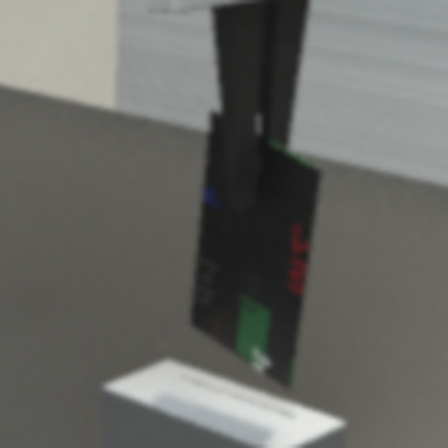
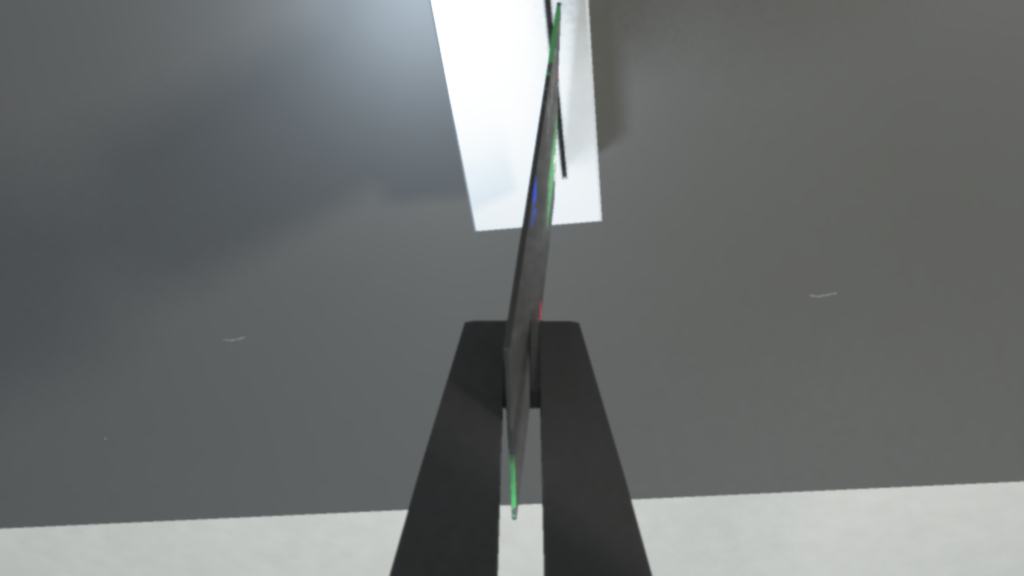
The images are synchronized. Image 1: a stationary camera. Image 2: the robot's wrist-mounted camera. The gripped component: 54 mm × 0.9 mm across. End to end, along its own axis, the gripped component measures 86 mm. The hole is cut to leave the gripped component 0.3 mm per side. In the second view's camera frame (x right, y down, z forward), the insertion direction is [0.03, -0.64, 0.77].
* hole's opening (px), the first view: (237, 396)
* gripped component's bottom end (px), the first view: (239, 356)
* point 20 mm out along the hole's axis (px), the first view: (239, 345)
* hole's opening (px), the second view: (555, 83)
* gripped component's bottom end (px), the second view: (555, 112)
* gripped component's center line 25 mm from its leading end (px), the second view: (546, 185)
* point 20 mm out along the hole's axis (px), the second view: (555, 121)
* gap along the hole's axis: 16 mm
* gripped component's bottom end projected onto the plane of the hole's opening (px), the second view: (555, 82)
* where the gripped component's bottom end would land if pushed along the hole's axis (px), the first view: (237, 396)
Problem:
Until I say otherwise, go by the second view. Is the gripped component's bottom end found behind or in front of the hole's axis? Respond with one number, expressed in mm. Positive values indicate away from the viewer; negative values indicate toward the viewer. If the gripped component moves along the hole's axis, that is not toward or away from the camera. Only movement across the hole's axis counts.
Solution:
0
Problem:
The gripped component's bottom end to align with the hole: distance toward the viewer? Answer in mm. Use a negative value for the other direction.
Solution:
0
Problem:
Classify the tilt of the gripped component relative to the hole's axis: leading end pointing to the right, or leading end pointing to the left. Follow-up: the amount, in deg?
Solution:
5° right
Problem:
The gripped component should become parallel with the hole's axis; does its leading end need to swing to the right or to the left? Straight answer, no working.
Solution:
left
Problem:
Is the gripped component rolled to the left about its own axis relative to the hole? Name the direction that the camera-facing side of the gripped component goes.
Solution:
no
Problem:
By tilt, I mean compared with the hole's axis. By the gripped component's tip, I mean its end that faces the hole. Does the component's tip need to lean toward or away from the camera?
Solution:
It needs to lean away from the camera.
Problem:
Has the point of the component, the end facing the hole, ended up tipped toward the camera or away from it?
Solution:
Toward the camera
